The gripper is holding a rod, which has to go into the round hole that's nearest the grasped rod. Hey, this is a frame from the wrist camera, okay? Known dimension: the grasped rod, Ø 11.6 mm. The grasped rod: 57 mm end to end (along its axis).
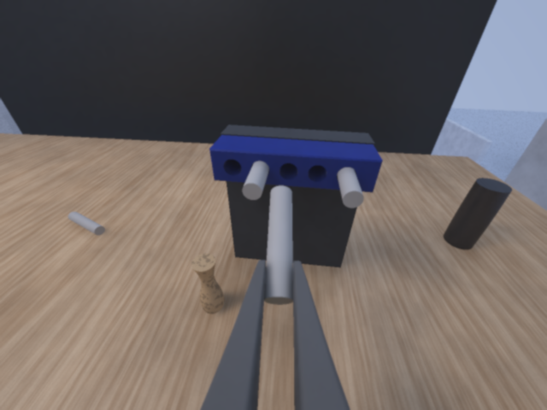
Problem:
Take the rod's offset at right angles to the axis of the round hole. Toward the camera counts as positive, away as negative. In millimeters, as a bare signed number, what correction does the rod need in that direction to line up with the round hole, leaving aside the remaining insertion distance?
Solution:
-4.8

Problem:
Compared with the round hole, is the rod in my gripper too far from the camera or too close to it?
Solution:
It's too close to the camera.

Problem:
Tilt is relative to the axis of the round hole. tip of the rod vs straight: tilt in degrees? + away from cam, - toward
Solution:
-17°

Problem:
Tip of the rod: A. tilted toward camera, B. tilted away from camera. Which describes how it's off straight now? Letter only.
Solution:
A

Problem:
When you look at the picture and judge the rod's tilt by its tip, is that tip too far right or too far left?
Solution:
The tip is too far left.

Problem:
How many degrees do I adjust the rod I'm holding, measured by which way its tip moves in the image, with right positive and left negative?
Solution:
6°

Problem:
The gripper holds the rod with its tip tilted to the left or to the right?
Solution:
The tip is tilted to the left.

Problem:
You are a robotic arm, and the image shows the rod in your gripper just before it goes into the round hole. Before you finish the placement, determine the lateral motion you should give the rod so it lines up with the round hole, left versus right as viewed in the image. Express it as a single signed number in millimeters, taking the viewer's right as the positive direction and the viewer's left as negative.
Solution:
+2.3 mm

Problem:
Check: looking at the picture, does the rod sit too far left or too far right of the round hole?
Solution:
Too far left
